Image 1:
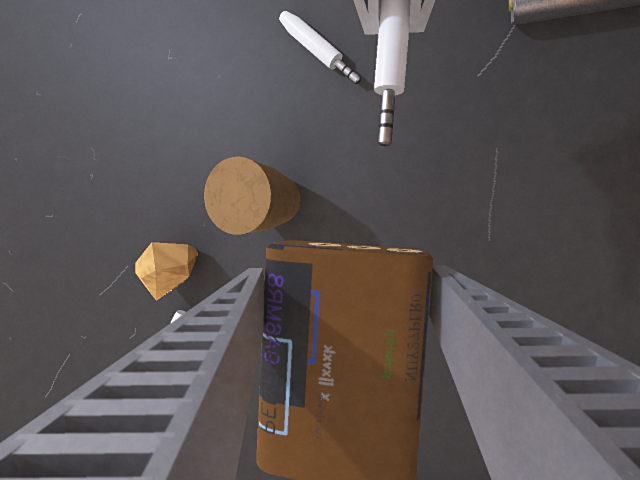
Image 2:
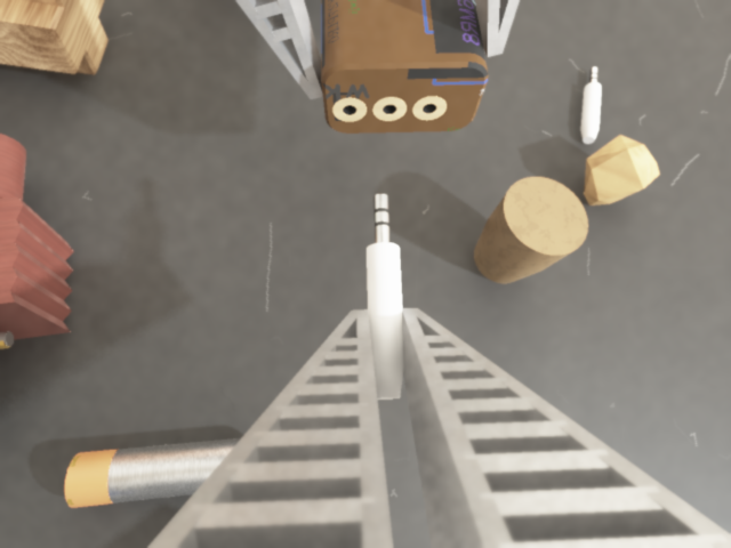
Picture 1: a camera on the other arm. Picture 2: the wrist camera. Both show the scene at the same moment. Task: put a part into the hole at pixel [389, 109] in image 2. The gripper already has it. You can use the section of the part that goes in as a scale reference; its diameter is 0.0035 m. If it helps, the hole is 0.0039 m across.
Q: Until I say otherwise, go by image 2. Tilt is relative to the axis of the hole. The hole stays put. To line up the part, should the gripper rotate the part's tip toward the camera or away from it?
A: Rotate the tip 2.5° away from the camera.

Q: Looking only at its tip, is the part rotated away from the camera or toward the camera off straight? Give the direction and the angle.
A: Toward the camera, 2.5°

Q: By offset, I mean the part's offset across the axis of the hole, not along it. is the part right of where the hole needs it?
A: no

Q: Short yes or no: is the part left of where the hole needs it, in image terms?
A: Yes

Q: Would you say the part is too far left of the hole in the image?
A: Yes

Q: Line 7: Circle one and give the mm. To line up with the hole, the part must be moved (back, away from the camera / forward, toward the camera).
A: Back, away from the camera, 1.4 mm
